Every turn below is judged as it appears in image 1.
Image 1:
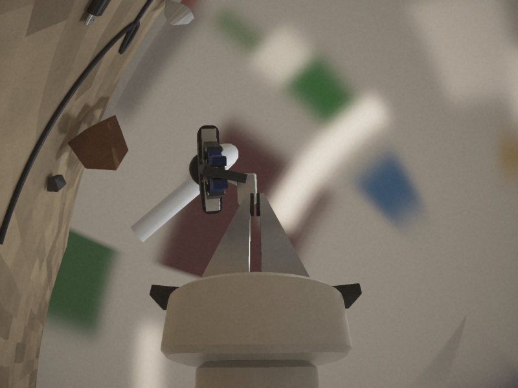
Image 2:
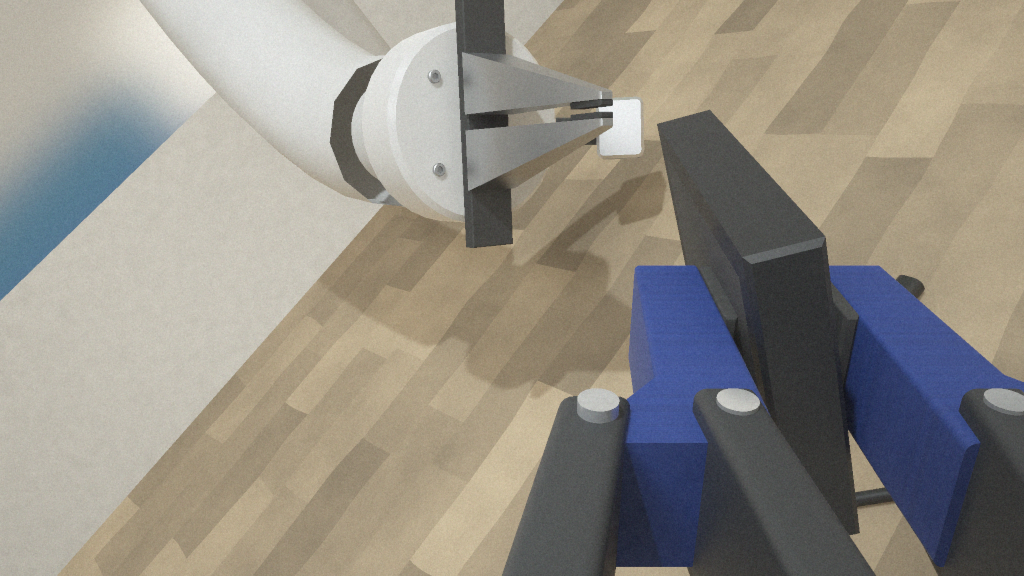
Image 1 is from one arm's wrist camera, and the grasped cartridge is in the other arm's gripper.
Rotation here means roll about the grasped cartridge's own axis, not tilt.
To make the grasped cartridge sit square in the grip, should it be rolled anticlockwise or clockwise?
anticlockwise

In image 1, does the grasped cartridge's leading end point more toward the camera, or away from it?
toward

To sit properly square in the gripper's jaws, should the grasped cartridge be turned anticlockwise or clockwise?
anticlockwise
